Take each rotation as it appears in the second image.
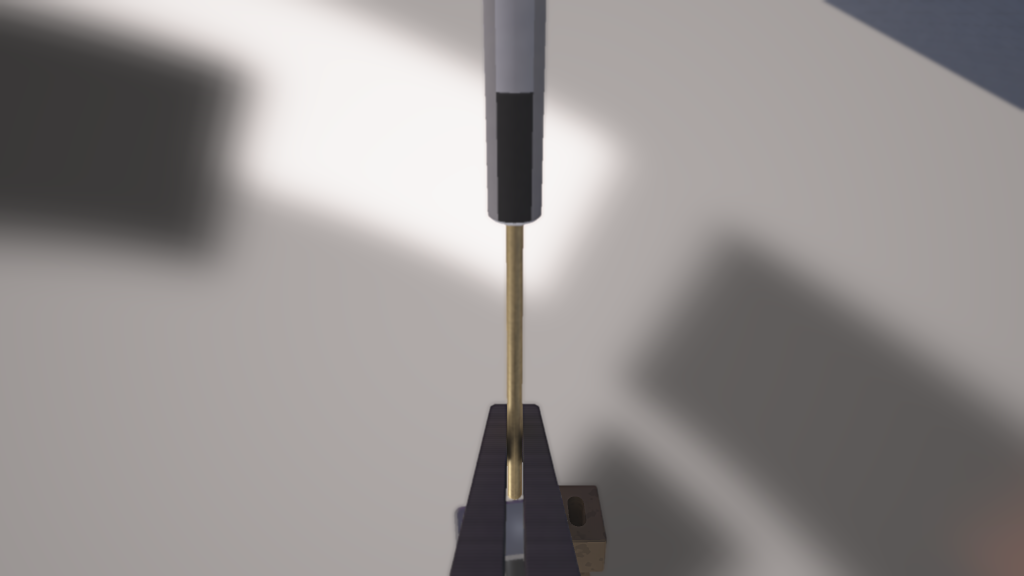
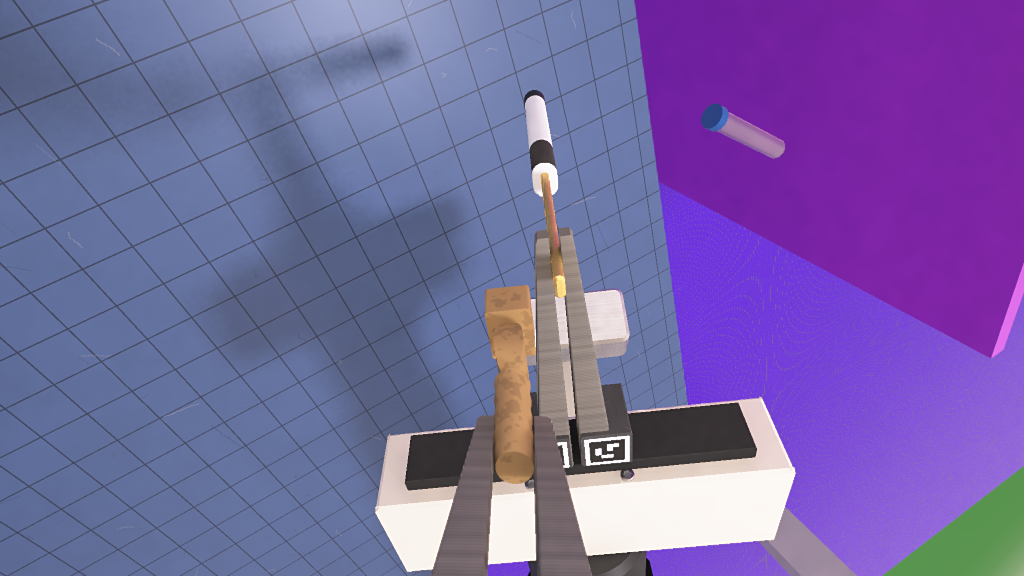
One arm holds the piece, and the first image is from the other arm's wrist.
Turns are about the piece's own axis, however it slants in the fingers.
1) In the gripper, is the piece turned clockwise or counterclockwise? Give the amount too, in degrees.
Counterclockwise, 7.1°
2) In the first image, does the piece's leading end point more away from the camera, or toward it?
Toward
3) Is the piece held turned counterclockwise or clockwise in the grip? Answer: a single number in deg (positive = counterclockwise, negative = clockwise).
7.1
